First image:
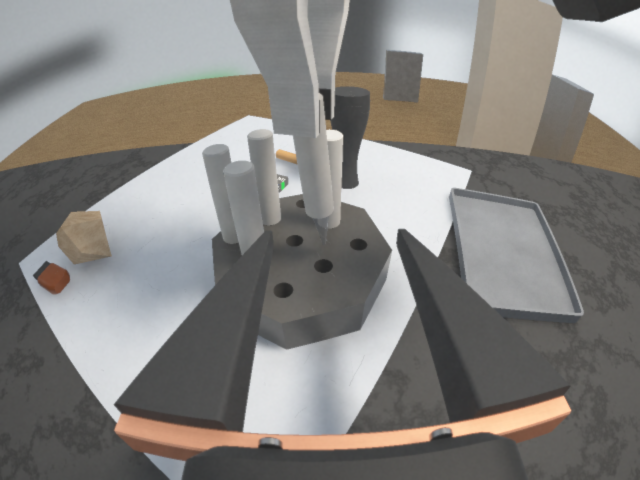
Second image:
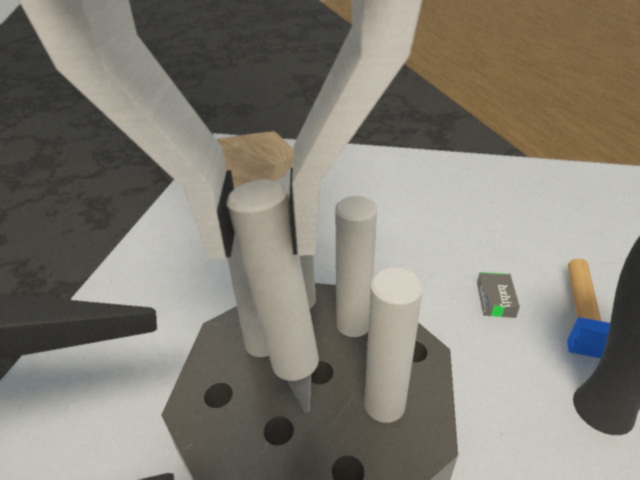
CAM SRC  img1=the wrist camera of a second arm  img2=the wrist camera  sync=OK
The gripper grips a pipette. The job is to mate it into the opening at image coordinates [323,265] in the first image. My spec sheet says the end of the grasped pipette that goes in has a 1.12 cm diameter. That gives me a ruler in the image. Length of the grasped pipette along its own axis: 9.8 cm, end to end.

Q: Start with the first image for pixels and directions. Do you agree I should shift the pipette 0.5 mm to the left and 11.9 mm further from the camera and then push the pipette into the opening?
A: Not yet. That move goes the wrong way. Swing the pipette's rear end 5 degrees to the right and 4 degrees further from the camera, pivoting on its tip. Move the pipette 0.5 mm to the left and 11.9 mm nearer to the camera. Then guide it straight in.
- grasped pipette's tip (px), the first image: (324,243)
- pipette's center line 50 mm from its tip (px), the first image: (315,179)
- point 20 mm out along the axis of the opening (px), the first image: (323,242)
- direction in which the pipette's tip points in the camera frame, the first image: [0.10, 0.69, 0.72]
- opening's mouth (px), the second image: (278,430)
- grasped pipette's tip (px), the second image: (306,410)
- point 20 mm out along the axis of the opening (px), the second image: (274,402)
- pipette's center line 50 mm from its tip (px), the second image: (285,319)
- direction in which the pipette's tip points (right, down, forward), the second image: [0.12, 0.81, 0.57]
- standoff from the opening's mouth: 8.3 mm
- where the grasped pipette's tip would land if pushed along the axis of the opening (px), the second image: (307,422)
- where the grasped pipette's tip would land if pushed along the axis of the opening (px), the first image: (324,252)
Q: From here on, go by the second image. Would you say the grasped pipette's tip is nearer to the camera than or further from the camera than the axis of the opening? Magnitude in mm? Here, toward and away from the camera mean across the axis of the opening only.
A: further, 1.5 mm
